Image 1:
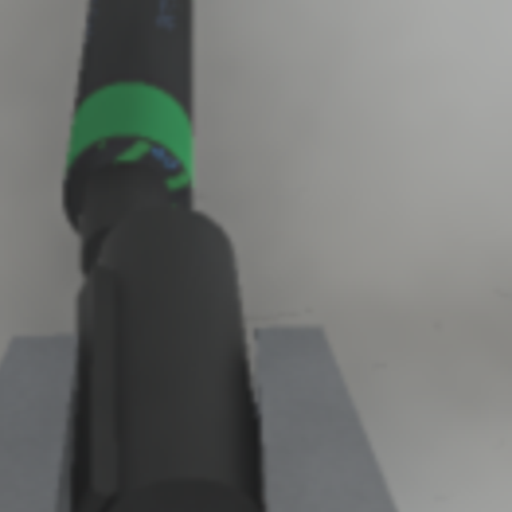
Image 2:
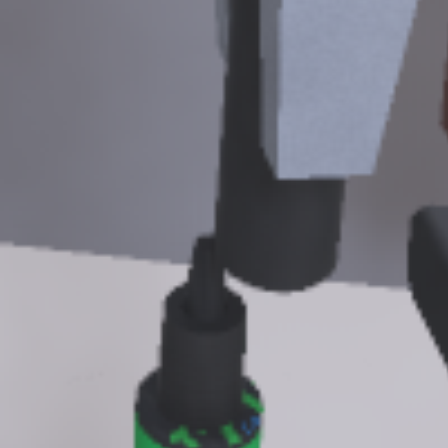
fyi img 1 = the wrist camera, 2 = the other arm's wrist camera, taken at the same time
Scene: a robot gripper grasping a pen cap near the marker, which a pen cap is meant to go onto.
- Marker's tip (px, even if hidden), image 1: [120, 308]
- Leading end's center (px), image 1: [167, 265]
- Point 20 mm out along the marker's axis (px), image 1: [113, 405]
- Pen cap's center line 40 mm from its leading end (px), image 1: [180, 481]
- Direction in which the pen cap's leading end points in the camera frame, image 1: [-0.06, -0.66, 0.75]
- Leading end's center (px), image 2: [274, 252]
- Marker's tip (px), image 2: [208, 242]
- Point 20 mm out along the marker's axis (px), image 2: [216, 115]
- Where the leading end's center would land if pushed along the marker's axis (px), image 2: [273, 267]
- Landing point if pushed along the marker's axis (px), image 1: [167, 254]

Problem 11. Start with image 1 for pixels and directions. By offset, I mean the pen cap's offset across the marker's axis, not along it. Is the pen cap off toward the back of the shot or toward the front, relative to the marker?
Toward the front

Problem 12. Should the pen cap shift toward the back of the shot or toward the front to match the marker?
Toward the back

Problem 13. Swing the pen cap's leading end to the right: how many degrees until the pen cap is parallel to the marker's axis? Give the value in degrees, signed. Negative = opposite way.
3

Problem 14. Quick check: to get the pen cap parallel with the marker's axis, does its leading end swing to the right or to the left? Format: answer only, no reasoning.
Right

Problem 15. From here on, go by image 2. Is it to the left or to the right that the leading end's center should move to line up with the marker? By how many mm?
Left, 8.9 mm

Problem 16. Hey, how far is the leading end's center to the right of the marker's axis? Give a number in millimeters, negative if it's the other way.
8.9

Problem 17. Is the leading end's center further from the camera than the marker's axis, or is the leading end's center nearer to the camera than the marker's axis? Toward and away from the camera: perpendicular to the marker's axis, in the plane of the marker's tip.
Nearer

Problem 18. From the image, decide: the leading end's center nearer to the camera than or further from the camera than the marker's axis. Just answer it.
Nearer
